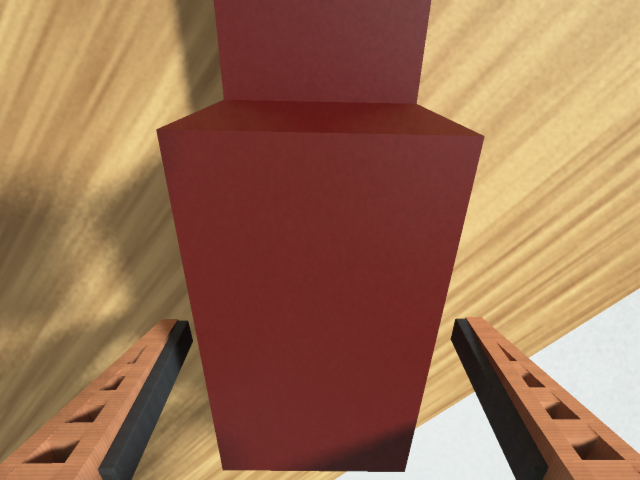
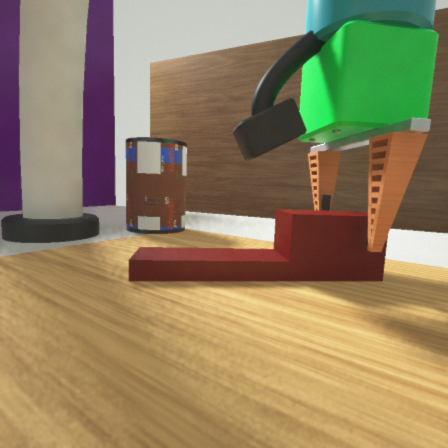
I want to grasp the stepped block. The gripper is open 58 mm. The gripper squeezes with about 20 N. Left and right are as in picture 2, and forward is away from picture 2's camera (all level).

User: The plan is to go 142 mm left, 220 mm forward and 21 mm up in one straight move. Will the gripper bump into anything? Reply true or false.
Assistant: true
